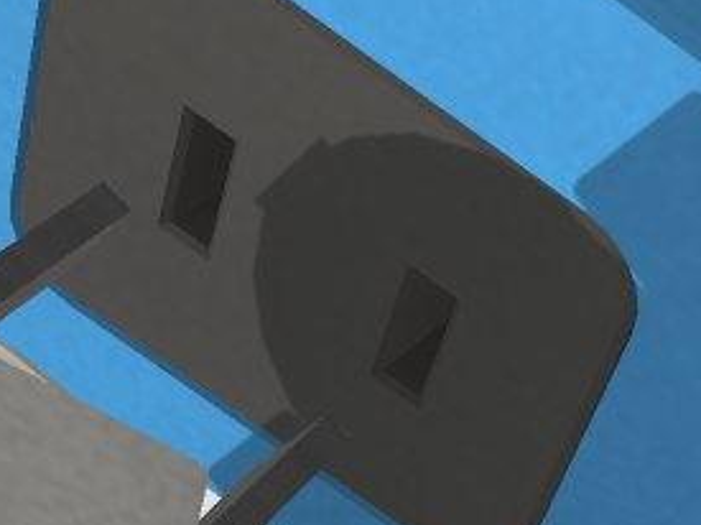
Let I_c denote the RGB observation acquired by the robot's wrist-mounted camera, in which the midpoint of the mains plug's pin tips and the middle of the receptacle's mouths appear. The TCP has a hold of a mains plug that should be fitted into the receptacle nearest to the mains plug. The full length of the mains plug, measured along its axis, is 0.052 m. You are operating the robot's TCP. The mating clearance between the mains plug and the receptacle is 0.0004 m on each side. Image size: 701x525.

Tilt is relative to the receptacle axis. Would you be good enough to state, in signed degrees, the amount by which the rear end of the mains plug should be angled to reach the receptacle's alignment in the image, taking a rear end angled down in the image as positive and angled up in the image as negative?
-4°
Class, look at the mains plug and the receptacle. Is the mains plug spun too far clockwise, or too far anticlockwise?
clockwise
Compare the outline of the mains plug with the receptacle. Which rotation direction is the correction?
Counterclockwise
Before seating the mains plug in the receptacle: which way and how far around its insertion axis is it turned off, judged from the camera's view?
clockwise 22°
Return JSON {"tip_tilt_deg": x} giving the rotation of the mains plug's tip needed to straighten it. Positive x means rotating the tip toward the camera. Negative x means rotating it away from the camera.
{"tip_tilt_deg": 2}
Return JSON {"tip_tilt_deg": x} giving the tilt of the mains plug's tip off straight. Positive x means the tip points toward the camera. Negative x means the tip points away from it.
{"tip_tilt_deg": -2}
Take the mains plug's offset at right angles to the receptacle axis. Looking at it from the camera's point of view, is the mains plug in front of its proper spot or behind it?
front
